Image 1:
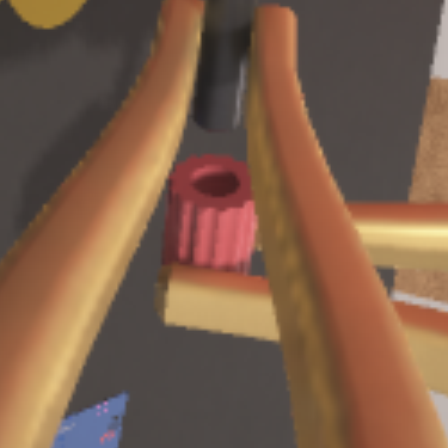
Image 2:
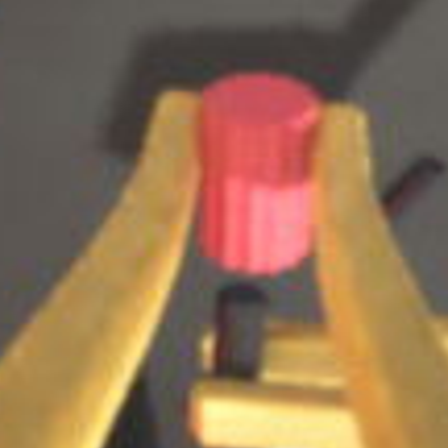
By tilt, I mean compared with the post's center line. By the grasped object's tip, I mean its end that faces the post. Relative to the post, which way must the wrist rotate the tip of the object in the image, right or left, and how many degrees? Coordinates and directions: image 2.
Left, 2 degrees
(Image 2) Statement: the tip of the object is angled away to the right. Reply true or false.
true
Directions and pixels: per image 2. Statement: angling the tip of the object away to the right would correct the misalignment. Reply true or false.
false
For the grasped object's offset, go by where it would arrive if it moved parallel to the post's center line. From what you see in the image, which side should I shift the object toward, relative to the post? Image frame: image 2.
The left
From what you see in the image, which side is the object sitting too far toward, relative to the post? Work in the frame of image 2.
The right
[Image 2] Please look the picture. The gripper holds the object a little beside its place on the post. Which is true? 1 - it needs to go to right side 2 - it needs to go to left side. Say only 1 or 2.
2
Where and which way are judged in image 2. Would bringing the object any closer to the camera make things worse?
Yes
